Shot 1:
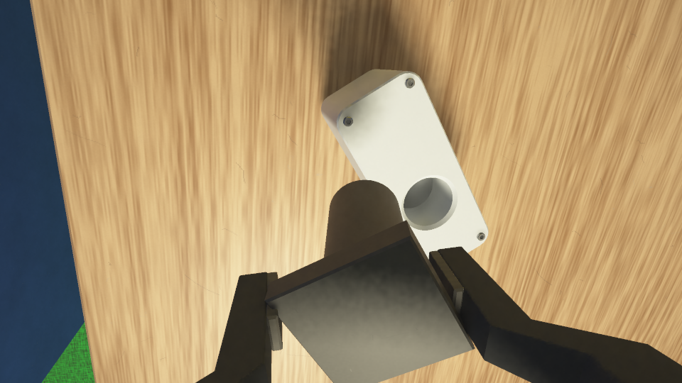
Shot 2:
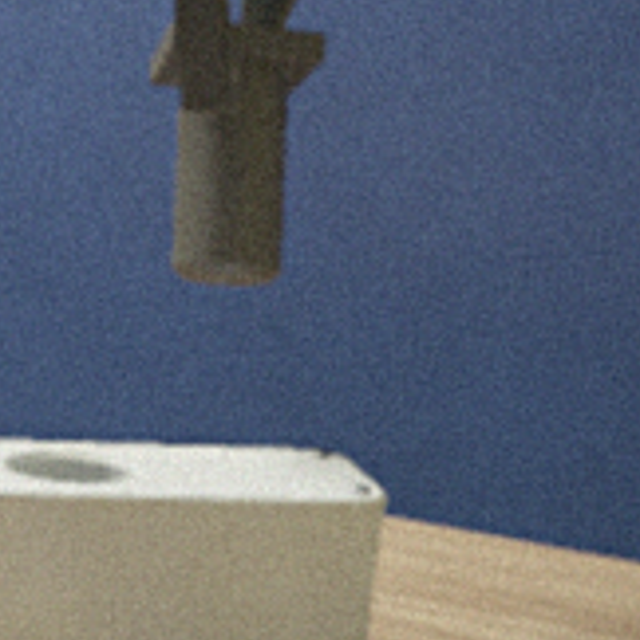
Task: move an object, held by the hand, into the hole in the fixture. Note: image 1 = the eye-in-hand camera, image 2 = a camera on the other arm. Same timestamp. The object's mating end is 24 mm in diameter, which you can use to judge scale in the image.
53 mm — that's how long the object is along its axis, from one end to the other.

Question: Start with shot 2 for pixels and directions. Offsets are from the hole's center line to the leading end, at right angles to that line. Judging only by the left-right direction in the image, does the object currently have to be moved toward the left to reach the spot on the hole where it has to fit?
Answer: Yes

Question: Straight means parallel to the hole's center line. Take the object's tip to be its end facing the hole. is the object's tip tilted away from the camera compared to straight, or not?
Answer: no

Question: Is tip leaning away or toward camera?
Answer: toward

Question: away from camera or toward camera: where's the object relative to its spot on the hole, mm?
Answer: away from camera, 33 mm
